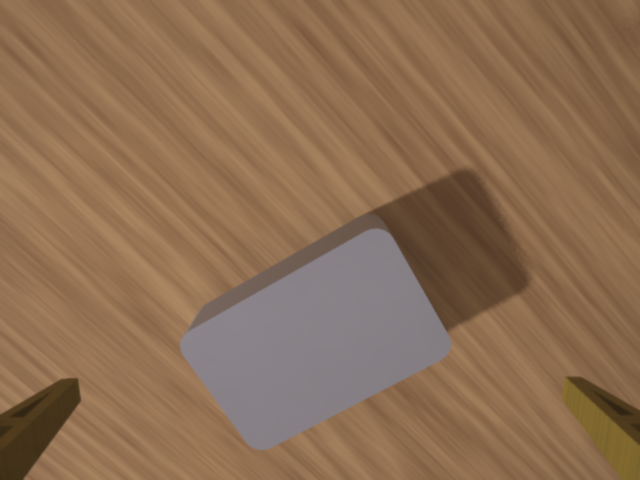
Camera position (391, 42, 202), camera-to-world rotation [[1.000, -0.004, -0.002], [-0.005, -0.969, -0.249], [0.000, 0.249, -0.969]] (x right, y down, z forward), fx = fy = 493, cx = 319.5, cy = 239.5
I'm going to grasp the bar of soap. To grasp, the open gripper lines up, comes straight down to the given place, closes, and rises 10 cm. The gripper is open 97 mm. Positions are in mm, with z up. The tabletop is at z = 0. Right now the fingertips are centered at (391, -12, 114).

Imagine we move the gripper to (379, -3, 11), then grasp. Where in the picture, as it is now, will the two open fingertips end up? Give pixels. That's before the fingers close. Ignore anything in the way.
(166, 230) and (411, 229)

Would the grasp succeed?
No

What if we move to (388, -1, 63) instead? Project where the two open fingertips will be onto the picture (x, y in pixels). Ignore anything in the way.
(143, 262) and (473, 261)

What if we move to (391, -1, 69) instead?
(149, 271) and (492, 269)
